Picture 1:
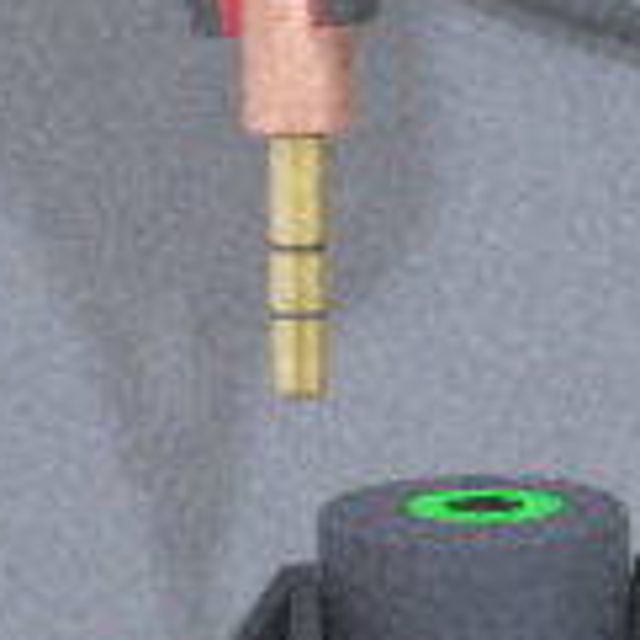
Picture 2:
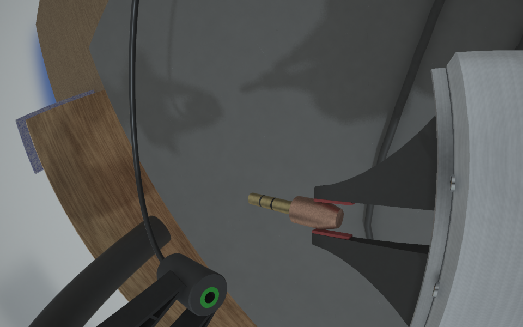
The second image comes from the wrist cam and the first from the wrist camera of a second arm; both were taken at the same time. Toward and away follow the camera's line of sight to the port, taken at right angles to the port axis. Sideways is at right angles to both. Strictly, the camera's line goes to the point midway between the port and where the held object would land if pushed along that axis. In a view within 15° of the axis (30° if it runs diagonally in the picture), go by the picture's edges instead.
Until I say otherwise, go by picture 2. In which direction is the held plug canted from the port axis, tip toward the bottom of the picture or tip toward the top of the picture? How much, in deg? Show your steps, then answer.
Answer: Tip at [250, 198]
50 mm back along its center line: [336, 218]
If it were straight, that would be at [338, 209]
The difference has a component of 8.8 px toward the bottom of the picture
At about 2.31 px/mm, that's 8.8 / 2.31 = 3.8 mm
Its tail end leans asin(3.8 / 50) = 4° that way, so its tip points toward the top of the picture
Answer: up, 4°
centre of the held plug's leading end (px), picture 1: [299, 395]
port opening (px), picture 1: [484, 505]
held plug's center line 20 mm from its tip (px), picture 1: [297, 218]
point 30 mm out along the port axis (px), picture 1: [474, 133]
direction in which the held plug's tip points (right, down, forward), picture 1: [0.01, 0.99, 0.10]
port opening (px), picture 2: [209, 297]
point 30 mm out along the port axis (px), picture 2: [253, 322]
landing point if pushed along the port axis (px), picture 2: [248, 197]
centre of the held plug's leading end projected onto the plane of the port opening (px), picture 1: [300, 411]
